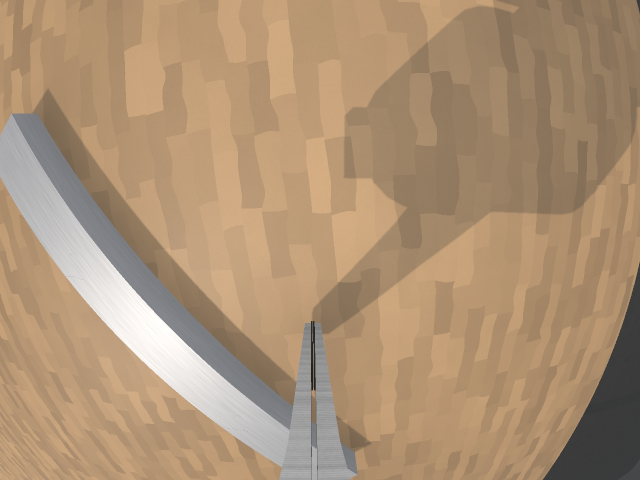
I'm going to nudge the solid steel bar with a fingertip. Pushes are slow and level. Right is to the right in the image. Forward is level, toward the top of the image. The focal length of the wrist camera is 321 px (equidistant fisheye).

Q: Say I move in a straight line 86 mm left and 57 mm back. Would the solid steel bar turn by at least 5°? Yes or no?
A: Yes

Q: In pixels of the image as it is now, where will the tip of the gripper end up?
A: (157, 410)

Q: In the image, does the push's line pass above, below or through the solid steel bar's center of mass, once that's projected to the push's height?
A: Below it

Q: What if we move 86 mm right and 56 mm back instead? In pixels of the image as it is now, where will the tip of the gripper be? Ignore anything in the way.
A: (471, 405)

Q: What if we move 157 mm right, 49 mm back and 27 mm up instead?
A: (590, 400)

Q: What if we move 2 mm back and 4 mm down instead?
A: (312, 332)
